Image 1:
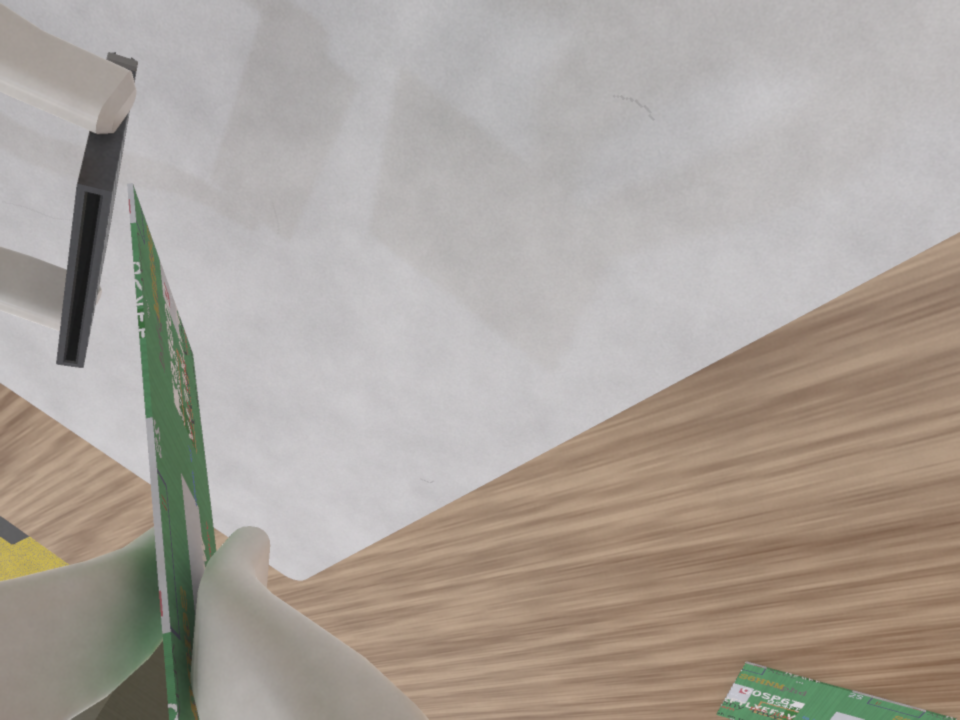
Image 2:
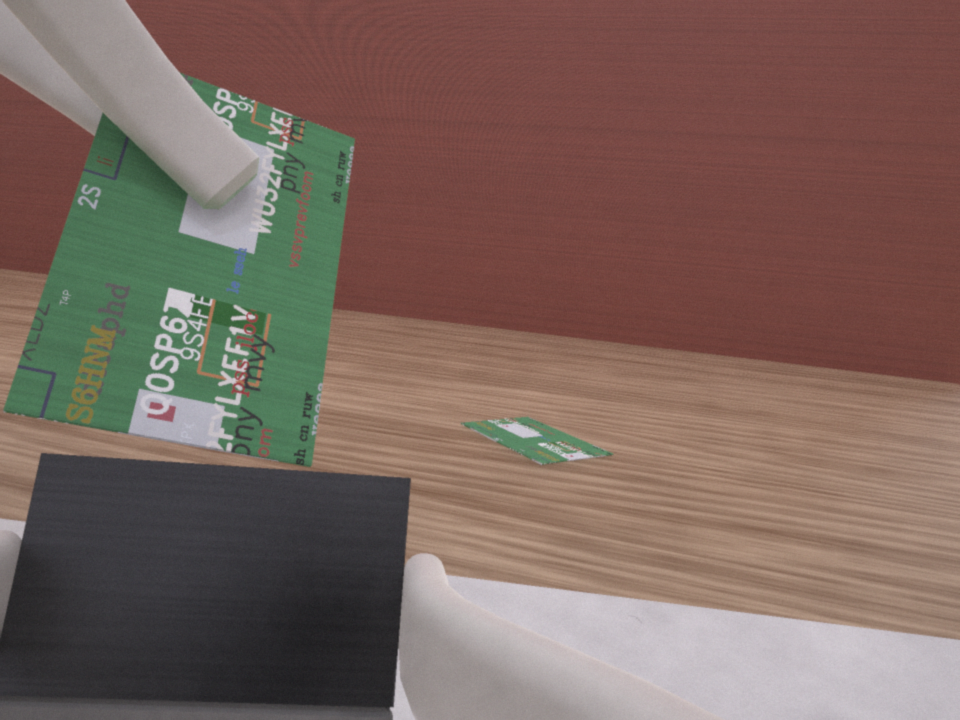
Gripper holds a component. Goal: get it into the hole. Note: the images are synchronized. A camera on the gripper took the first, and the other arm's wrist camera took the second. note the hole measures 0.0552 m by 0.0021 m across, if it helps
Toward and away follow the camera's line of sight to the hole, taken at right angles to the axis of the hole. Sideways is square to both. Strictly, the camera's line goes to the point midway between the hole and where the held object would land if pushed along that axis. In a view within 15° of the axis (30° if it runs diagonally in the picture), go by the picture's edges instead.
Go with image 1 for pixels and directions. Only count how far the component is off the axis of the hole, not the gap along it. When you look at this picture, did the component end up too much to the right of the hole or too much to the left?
right

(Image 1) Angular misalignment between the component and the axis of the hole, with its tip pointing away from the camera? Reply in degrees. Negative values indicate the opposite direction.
0

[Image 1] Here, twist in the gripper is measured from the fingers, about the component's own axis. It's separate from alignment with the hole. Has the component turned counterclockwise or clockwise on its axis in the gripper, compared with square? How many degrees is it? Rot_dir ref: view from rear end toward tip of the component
counterclockwise, 1°

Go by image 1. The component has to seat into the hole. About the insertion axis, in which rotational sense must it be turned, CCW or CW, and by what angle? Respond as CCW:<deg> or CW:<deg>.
CW:20

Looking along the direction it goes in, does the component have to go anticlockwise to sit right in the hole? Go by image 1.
No

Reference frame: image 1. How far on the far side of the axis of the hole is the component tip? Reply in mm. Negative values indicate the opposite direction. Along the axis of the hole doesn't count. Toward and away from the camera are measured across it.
-15

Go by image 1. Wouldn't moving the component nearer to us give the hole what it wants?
No

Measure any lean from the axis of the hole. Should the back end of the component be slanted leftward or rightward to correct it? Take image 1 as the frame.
It should be slanted leftward.

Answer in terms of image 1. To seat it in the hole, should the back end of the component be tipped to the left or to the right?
left
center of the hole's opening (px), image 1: (80, 289)
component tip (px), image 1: (165, 281)
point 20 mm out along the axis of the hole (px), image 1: (63, 370)
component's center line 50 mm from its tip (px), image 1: (189, 521)
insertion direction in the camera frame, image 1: [-0.13, -0.82, 0.55]
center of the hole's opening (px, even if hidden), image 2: (233, 468)
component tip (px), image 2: (169, 441)
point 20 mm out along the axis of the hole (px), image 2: (250, 354)
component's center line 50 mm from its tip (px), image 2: (218, 222)
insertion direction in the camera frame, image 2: [-0.05, 0.96, -0.29]
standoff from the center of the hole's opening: 6 mm
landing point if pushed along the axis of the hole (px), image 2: (163, 474)
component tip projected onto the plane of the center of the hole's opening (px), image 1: (168, 258)
